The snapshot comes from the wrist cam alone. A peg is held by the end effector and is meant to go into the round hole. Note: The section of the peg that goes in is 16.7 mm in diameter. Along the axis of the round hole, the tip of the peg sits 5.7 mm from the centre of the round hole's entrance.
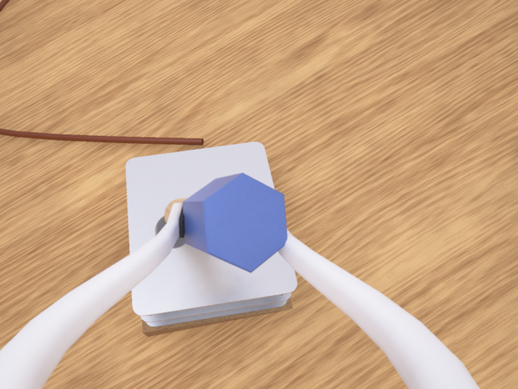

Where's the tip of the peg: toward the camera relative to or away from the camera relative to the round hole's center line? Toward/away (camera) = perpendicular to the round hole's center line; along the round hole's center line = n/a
away
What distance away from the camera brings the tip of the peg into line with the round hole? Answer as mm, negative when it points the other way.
-4.6
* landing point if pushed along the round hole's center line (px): (181, 219)
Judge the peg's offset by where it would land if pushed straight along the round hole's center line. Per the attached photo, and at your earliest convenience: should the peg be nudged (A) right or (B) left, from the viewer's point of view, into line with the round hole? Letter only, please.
B
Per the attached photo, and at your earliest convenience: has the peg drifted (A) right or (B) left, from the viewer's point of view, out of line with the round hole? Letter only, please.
A
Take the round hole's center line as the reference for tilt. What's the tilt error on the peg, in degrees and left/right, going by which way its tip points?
10° left
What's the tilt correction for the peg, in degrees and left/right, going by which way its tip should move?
10° right
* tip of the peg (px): (180, 214)
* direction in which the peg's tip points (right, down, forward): [-0.29, 0.04, 0.95]
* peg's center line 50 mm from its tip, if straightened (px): (168, 163)
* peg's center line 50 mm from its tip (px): (207, 218)
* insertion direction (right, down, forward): [0.01, 0.46, 0.89]
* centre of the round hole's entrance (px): (174, 230)
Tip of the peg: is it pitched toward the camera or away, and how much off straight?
Away, 29°
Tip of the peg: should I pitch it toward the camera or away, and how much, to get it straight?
Toward, 29°
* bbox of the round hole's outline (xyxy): [156, 213, 191, 247]
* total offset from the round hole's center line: 7.0 mm
